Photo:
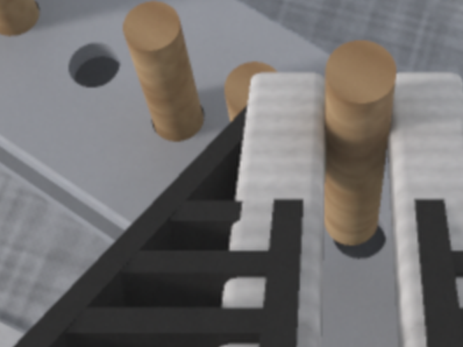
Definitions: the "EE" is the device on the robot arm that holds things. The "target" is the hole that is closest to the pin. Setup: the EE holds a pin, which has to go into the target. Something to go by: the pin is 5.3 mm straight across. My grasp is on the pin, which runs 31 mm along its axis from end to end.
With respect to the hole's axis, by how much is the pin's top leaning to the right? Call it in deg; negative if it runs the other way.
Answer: +1.0
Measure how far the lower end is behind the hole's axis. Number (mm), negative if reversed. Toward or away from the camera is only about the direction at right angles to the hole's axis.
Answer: -0.7
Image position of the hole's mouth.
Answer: (359,232)
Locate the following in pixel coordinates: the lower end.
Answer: (351,219)
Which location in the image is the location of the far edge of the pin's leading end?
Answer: (351,193)
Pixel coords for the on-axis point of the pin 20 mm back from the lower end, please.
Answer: (356,133)
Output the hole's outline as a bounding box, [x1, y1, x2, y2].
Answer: [332, 206, 387, 258]
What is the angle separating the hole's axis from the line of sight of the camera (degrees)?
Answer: 20.0
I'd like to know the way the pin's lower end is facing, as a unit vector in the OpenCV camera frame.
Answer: [-0.02, 0.50, 0.87]
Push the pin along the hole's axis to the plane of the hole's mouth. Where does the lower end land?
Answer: (350,238)
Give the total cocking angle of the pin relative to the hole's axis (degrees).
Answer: 1.0
